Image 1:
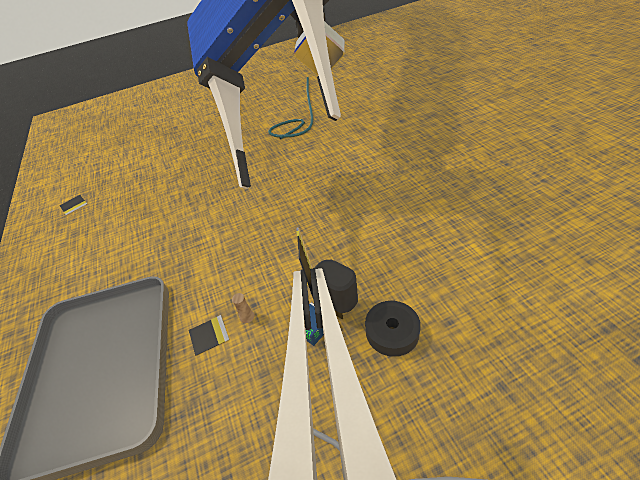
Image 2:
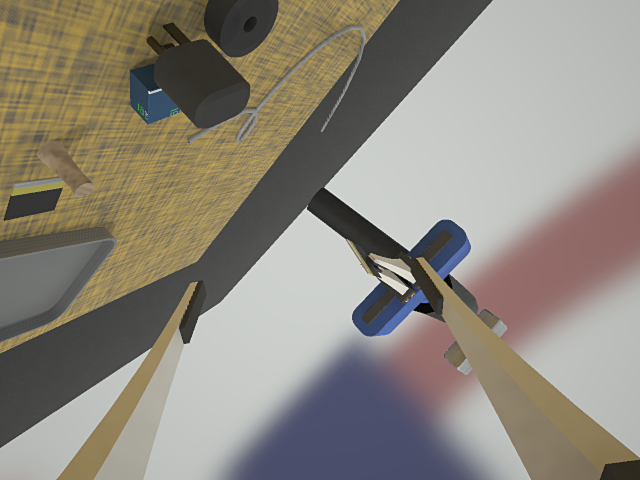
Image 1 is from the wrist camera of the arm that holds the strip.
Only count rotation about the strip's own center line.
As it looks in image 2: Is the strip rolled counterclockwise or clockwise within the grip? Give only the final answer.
Clockwise
